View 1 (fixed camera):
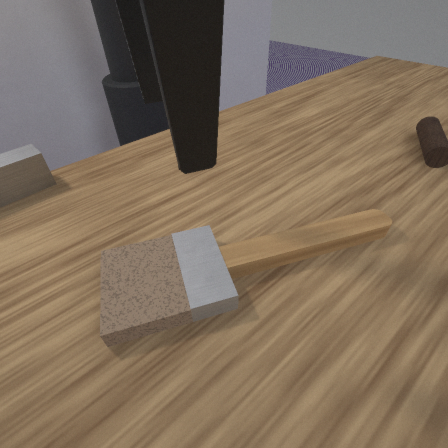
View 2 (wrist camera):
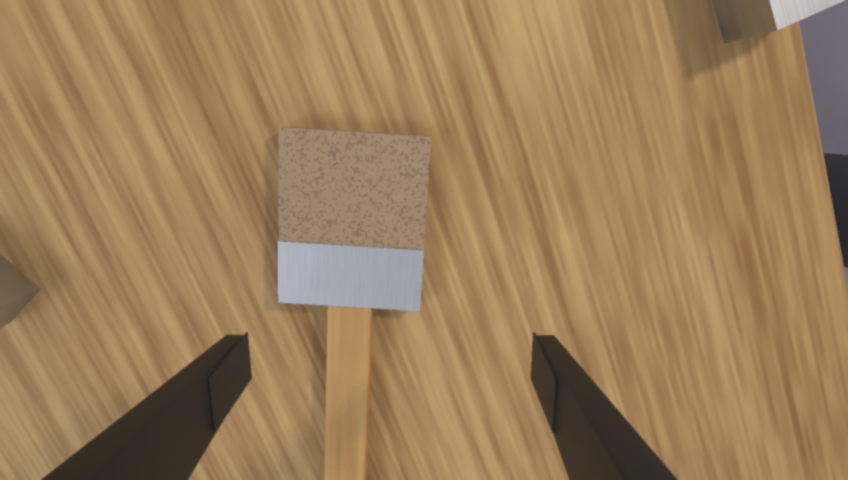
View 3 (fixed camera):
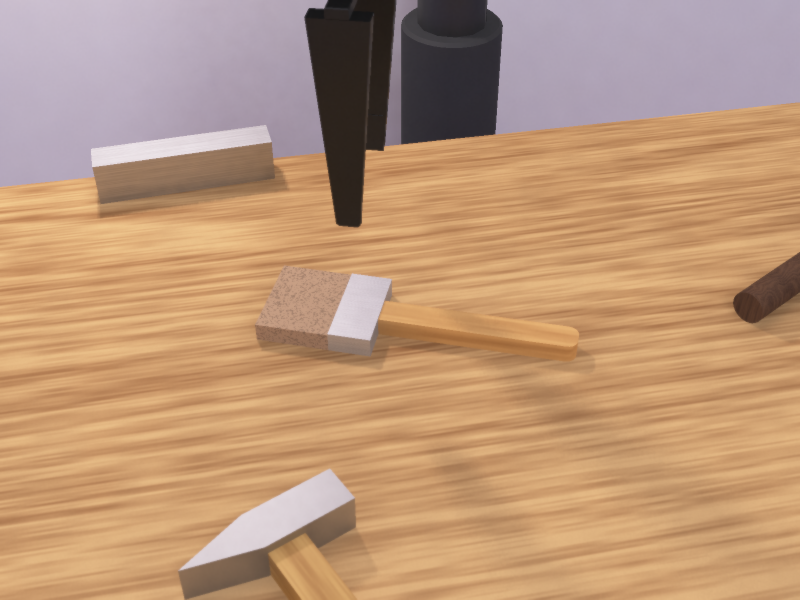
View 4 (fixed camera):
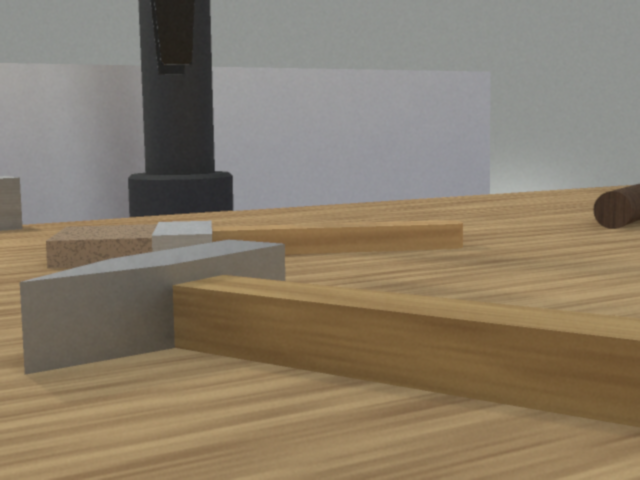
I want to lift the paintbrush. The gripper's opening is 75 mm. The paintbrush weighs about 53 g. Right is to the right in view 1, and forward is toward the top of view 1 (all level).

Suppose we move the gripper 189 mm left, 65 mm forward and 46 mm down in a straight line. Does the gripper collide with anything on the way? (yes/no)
no
